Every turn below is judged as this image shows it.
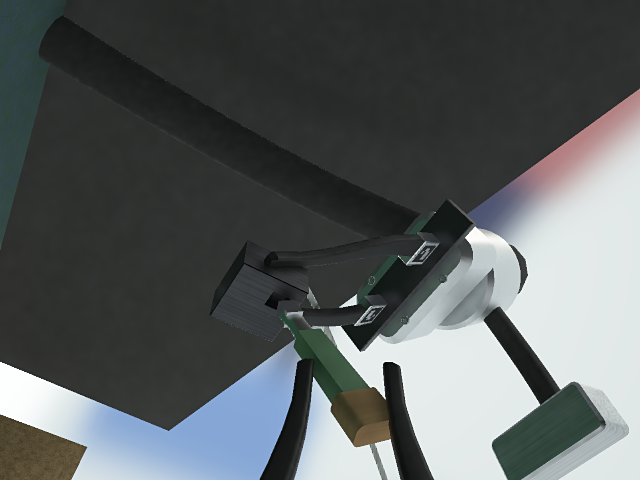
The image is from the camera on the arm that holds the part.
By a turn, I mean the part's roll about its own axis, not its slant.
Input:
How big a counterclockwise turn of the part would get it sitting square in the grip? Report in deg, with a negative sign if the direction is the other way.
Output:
14.4
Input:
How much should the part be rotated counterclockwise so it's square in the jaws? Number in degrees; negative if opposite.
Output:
14.4
